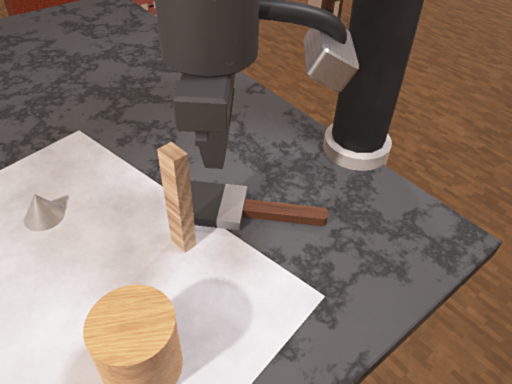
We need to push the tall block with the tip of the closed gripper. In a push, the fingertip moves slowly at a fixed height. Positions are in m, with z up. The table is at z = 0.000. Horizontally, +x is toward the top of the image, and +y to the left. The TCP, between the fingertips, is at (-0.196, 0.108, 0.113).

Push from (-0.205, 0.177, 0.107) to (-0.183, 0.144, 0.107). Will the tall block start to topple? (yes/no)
yes
